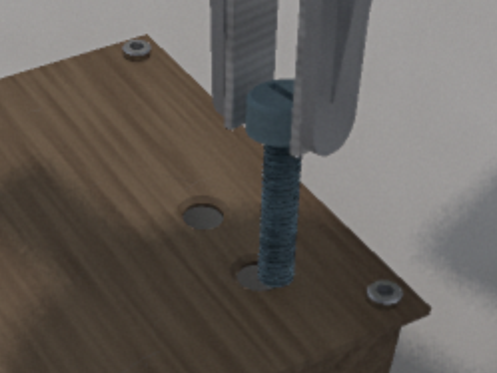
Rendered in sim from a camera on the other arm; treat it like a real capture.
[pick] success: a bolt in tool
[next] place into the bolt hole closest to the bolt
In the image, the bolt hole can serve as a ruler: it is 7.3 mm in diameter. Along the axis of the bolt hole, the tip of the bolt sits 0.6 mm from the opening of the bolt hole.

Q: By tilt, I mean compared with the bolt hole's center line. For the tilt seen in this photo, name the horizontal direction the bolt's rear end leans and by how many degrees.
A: Left, 3.5°
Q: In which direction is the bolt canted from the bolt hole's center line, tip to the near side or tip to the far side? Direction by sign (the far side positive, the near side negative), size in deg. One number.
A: -8.3
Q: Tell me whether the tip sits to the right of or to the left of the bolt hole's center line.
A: right
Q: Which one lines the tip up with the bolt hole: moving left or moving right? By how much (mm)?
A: 2.9 mm left
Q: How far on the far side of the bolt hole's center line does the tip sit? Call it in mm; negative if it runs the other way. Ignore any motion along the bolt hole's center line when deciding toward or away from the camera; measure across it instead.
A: -1.8
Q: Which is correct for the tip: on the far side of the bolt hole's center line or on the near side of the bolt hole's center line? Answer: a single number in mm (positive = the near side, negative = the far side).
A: +1.8
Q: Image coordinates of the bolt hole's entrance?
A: (258,272)
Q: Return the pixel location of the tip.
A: (275,278)
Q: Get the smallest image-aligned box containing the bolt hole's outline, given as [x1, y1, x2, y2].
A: [236, 257, 280, 286]
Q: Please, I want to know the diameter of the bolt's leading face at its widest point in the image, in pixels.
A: 36
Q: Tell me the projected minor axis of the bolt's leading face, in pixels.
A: 19
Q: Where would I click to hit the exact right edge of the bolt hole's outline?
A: (280,274)
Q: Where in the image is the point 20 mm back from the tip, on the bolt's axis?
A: (282,164)
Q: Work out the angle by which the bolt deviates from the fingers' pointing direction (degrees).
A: 0.0
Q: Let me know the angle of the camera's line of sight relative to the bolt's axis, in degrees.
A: 57.5
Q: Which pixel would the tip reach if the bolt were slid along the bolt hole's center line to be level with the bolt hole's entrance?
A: (275,281)
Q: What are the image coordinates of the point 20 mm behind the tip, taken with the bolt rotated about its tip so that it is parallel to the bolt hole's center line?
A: (289,175)
